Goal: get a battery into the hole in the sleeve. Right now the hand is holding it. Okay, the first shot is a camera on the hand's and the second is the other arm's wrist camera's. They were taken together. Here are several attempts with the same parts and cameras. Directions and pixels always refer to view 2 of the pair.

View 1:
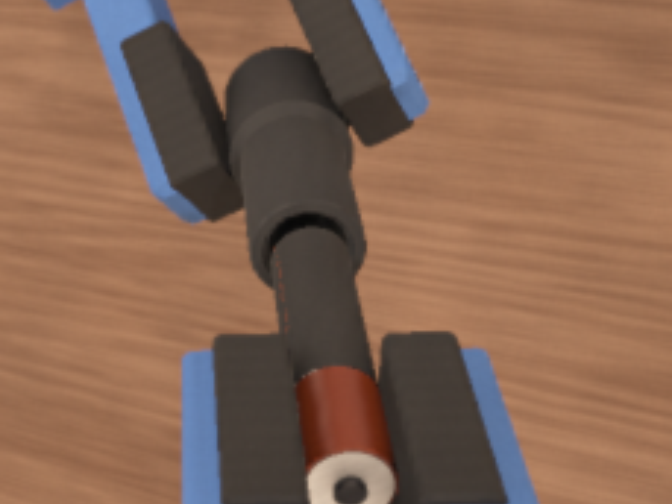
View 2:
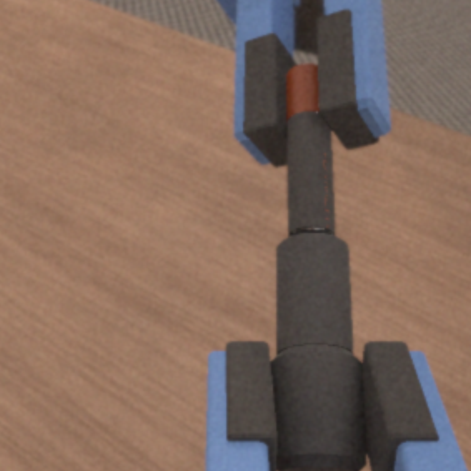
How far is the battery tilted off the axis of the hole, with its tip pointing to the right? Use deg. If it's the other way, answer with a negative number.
0

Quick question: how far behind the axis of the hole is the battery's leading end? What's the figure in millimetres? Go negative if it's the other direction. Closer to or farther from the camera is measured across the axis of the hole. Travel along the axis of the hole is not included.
-0.2

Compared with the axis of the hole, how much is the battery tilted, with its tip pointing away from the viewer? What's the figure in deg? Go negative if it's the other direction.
0
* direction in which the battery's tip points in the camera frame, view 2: [-0.03, 0.90, -0.44]

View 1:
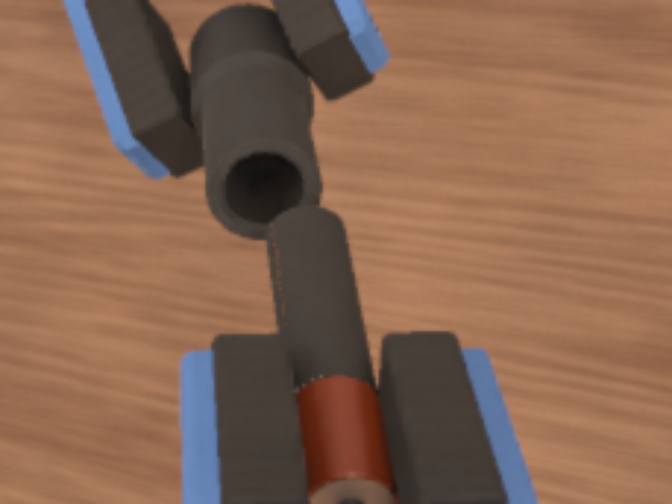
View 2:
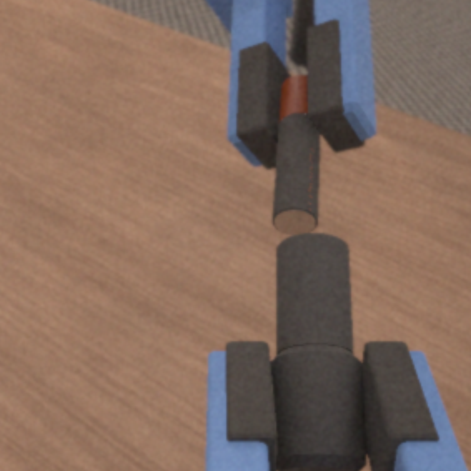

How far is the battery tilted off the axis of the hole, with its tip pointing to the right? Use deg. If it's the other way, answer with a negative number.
-3

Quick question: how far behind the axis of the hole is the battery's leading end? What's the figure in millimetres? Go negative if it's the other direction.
+3.7

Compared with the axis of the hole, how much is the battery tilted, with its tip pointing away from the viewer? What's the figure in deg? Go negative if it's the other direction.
-10
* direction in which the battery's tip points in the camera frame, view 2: [-0.09, 0.80, -0.59]

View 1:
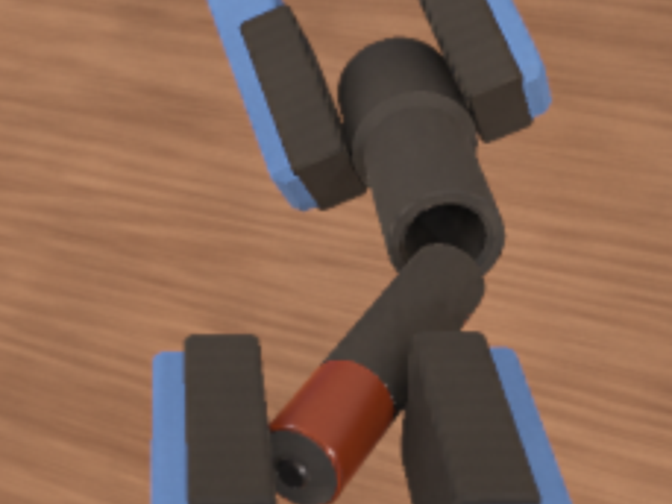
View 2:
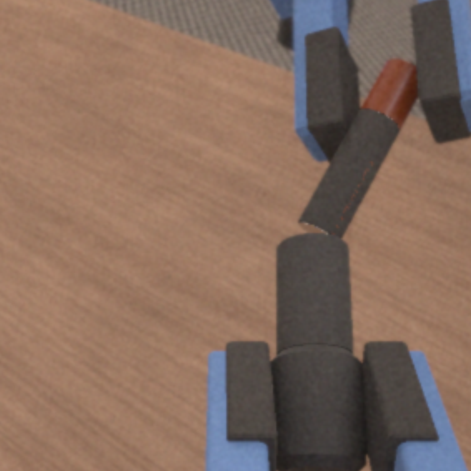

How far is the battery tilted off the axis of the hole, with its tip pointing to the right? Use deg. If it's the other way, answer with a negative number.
-29

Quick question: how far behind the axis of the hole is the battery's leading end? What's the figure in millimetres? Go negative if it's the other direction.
+2.4

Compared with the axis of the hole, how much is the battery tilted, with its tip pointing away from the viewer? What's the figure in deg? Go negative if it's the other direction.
+12
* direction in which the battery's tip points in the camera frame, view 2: [-0.49, 0.86, -0.16]

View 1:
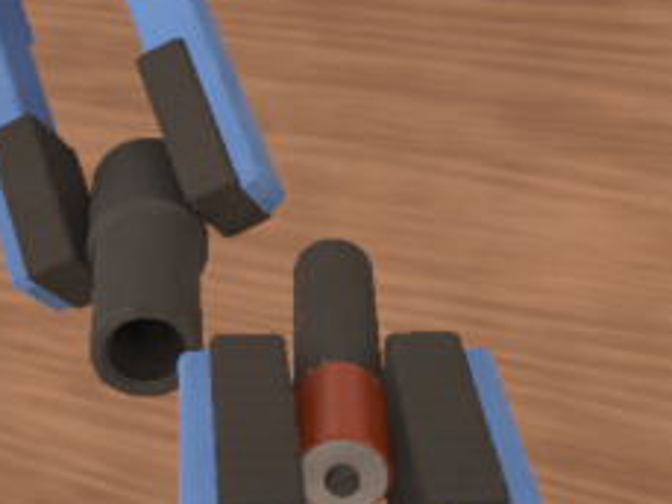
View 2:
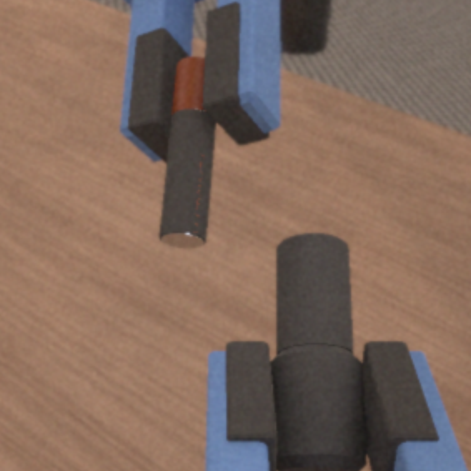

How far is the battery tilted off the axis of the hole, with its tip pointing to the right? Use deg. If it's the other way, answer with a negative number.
-3

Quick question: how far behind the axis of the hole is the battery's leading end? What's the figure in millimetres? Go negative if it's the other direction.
-0.9

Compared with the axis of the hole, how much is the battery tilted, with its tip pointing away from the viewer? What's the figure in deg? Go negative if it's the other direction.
+6
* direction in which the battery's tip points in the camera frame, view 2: [-0.07, 0.94, -0.34]

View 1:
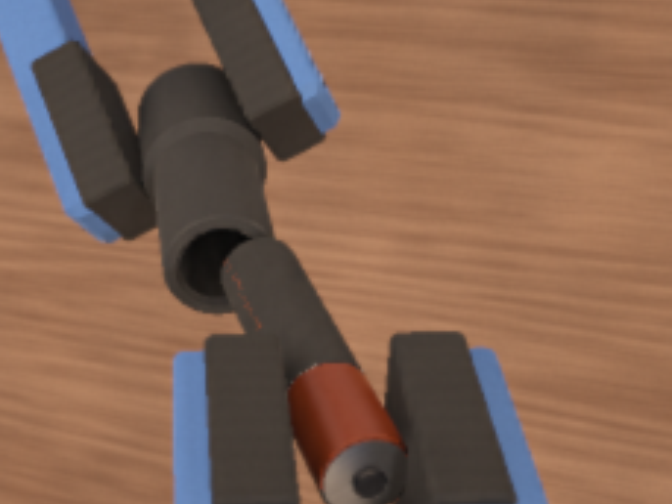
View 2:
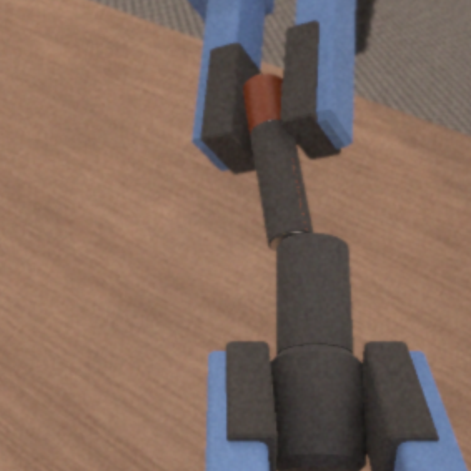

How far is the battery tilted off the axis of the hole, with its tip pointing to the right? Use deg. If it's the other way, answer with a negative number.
+8

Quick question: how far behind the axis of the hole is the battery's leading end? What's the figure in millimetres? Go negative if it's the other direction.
+1.4

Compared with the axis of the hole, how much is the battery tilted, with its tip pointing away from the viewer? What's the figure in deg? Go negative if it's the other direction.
-1
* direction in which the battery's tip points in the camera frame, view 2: [0.11, 0.88, -0.47]
